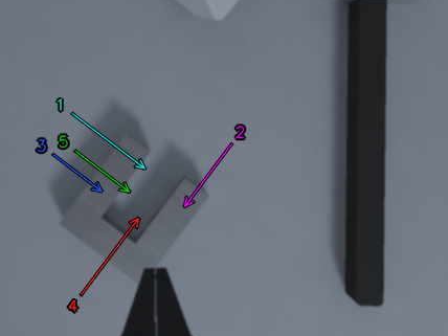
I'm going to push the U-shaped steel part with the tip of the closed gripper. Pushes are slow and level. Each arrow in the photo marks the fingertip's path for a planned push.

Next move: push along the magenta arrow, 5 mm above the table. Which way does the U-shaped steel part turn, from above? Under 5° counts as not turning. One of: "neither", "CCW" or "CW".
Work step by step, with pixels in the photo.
The push goes from (231, 143) to (185, 206).
In the photo, it goes mostly down.
The center of mass is at (130, 212).
The push's line passes right of the center of mass.
Pushing down, right of the center of mass, turns it clockwise.
Answer: CW
